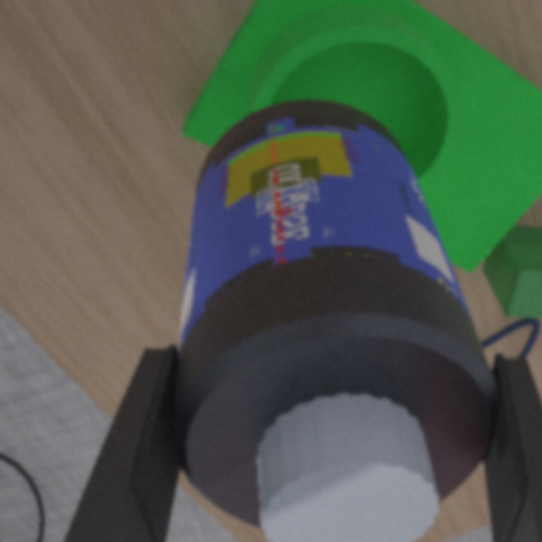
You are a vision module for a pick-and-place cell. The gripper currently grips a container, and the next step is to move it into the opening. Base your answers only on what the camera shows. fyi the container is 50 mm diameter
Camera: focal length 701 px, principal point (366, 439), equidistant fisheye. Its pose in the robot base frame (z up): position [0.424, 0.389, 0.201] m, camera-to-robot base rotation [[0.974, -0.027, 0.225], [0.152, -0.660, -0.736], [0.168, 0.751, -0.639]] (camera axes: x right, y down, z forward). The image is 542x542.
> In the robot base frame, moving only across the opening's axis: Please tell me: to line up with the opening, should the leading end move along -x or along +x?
+x
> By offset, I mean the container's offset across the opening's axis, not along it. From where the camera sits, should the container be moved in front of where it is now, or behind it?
behind
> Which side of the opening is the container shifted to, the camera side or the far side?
The camera side, 5.8 mm.
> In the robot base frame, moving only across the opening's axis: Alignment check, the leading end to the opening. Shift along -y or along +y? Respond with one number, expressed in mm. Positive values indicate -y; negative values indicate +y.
-1.4
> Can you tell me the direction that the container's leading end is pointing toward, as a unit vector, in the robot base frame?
[0.03, 0.01, -1.00]
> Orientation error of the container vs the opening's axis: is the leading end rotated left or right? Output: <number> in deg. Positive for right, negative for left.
2
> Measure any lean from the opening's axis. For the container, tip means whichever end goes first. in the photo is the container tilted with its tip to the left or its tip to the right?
right
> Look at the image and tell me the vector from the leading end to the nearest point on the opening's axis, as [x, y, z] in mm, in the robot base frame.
[18.8, 1.4, 0.0]
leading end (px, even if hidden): (304, 195)
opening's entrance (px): (358, 127)
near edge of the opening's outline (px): (335, 45)
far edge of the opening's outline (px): (378, 201)
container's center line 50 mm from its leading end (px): (324, 335)
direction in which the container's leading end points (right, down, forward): [-0.14, -0.76, 0.64]
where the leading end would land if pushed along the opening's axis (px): (291, 128)
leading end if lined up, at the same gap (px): (385, 193)
